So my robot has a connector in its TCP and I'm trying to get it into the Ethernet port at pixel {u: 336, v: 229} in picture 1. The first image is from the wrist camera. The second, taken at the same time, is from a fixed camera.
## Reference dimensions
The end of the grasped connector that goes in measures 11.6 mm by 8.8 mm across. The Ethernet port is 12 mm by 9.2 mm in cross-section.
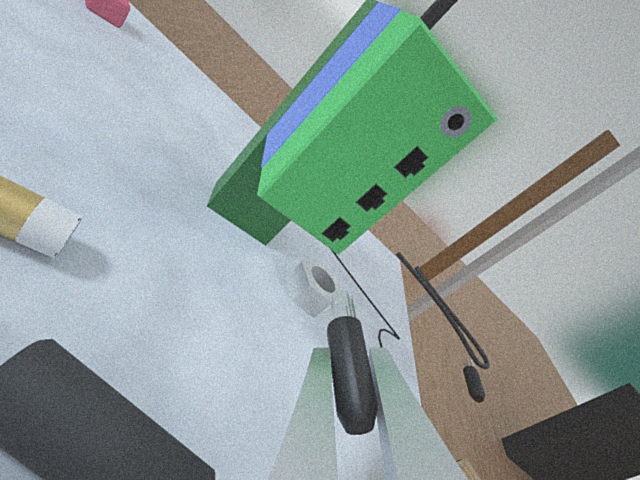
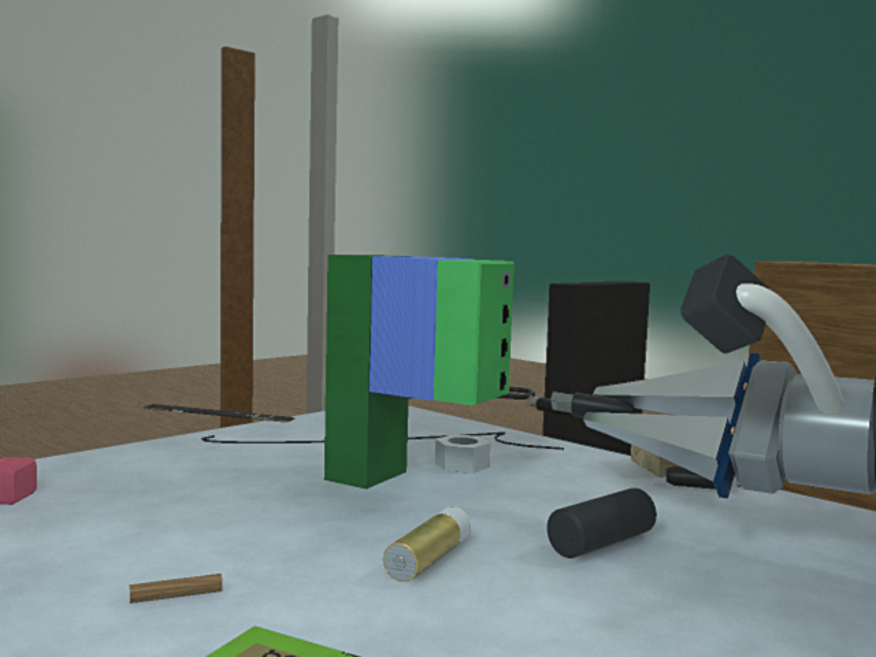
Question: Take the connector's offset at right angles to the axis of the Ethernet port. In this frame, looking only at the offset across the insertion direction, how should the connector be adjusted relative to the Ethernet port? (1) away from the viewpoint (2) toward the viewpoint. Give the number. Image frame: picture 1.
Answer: 2
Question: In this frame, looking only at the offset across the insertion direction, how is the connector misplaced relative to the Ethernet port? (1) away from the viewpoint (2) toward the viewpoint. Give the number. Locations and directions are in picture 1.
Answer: 1
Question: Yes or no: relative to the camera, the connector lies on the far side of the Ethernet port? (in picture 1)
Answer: Yes
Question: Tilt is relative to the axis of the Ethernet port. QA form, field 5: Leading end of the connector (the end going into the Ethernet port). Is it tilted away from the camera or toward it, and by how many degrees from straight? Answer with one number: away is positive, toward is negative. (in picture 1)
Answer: -6.3°
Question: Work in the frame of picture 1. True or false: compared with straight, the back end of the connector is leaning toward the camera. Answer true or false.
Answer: false
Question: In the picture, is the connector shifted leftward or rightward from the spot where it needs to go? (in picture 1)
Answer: It's shifted leftward.
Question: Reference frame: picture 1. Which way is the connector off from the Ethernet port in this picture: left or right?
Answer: left
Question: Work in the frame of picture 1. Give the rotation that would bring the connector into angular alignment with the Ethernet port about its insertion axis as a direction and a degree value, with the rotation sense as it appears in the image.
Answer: clockwise 42.4 deg
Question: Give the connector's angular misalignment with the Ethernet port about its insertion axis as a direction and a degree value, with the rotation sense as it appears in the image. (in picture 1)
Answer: anticlockwise 42.4 deg
